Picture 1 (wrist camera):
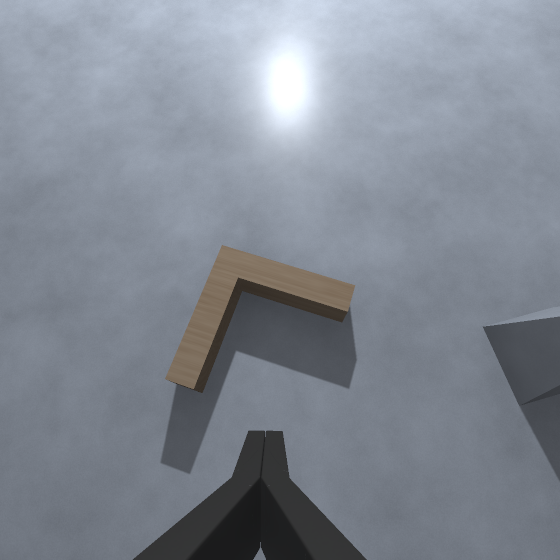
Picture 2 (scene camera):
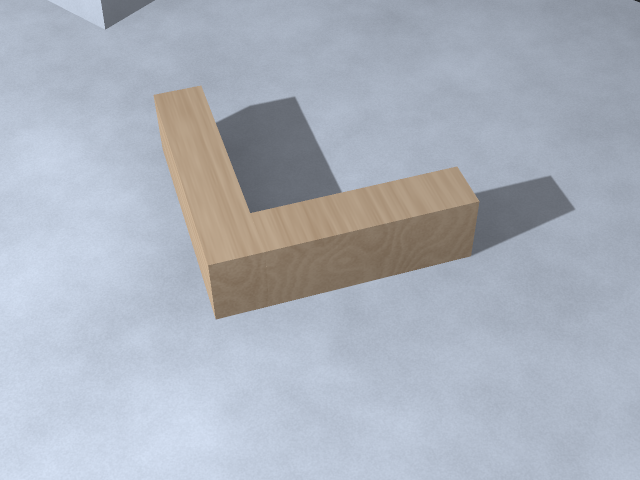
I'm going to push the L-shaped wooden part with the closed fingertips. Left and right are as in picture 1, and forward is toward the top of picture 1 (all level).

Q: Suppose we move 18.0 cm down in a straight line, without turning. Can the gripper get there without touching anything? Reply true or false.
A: false
